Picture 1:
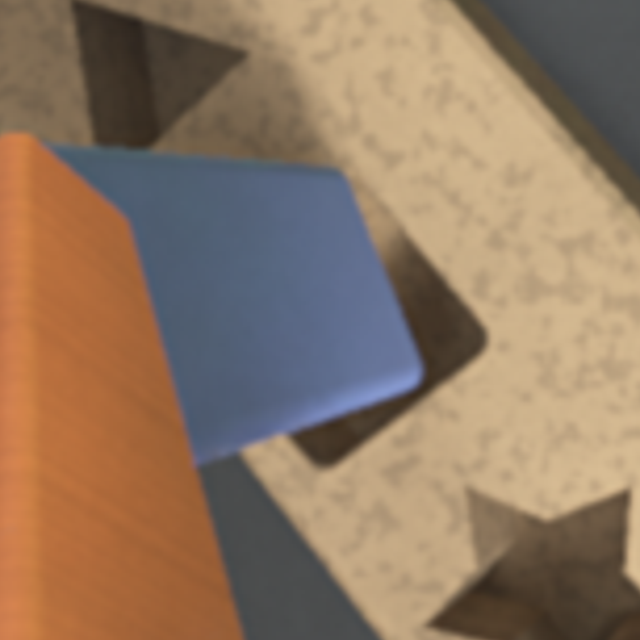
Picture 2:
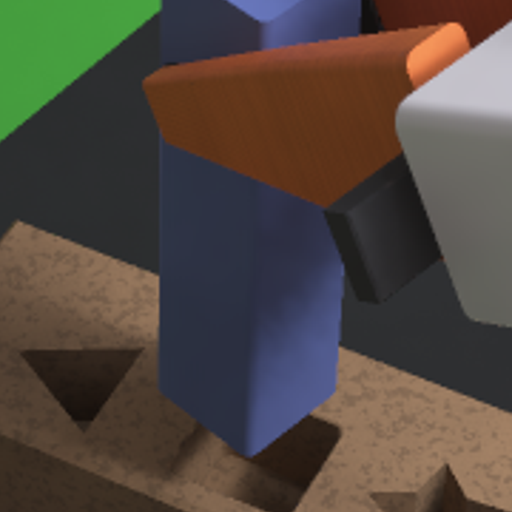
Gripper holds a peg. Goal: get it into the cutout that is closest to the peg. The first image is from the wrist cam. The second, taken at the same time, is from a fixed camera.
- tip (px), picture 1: (274, 313)
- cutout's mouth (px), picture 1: (333, 323)
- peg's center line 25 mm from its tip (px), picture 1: (188, 326)
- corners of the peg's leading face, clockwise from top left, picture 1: (134, 251), (340, 158), (428, 382), (213, 459)
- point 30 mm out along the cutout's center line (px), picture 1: (244, 340)
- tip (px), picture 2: (246, 387)
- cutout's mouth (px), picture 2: (256, 447)
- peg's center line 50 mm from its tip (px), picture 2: (253, 206)
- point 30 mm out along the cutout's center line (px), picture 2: (260, 345)
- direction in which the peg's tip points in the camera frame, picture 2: [0.02, 0.71, 0.71]
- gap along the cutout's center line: 16.4 mm
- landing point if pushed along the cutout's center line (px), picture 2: (244, 442)
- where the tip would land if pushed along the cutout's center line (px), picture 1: (321, 306)
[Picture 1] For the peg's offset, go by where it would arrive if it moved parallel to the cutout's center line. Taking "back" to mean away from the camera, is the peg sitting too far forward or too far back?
too far back
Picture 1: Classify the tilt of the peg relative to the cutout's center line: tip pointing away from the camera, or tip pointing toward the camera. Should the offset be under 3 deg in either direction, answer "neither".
neither
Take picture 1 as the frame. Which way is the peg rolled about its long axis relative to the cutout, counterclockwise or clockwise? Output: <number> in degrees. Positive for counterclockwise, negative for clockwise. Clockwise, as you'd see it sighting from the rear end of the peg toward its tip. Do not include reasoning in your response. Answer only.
-18
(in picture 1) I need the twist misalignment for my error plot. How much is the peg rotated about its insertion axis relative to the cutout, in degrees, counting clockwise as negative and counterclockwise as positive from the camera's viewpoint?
-18°
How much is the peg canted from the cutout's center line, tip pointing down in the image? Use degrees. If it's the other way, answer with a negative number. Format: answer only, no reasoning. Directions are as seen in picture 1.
0
